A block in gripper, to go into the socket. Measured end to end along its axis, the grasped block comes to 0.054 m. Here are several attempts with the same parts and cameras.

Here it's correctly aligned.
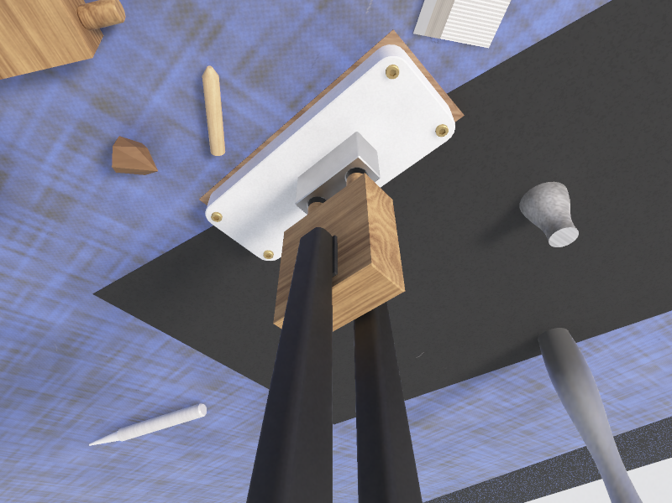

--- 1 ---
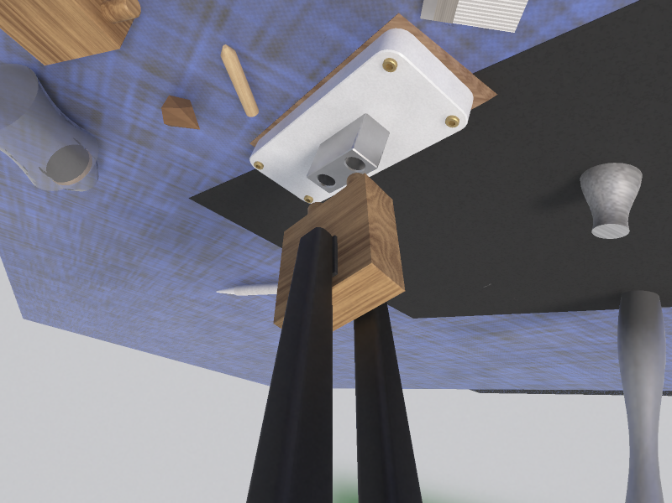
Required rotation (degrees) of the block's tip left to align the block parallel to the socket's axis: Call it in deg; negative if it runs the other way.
-12
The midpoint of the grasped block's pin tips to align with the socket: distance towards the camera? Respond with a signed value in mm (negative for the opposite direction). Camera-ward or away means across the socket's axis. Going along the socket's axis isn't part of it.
-3.6
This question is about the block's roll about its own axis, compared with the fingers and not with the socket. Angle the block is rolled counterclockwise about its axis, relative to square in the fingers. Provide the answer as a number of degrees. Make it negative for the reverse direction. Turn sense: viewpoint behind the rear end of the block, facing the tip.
0
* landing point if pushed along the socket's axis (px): (346, 169)
